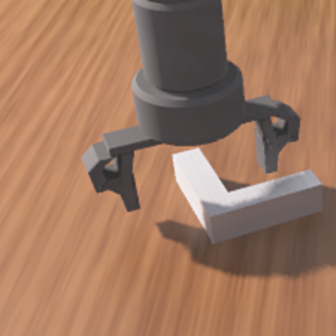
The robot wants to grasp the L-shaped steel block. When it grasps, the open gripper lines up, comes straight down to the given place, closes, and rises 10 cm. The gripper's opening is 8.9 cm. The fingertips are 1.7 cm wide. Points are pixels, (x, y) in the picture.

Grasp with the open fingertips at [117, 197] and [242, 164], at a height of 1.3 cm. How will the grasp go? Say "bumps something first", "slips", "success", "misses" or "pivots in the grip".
success
